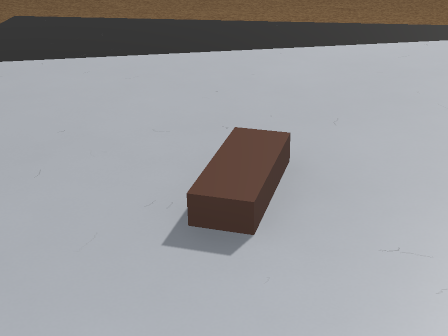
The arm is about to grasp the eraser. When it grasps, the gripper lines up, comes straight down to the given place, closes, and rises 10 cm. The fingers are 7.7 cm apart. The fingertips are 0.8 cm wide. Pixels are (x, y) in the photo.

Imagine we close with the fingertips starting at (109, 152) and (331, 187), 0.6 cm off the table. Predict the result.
It's held firmly, and lifts cleanly.
